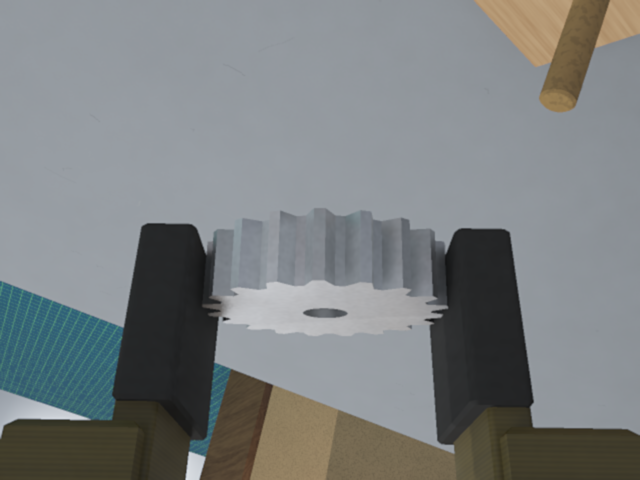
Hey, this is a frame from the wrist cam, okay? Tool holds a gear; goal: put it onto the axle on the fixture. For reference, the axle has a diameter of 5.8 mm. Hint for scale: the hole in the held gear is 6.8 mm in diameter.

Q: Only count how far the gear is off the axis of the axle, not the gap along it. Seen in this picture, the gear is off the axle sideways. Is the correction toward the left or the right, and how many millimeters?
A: Toward the right, 25 mm
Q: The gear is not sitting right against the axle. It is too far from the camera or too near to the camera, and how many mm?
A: Too far from the camera, by 4 mm.
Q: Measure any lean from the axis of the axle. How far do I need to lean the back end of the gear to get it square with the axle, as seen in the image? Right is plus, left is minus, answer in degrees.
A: -22°
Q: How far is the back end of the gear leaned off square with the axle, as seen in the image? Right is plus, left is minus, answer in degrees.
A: 22°
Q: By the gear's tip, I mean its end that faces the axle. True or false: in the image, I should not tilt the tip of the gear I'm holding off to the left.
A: True
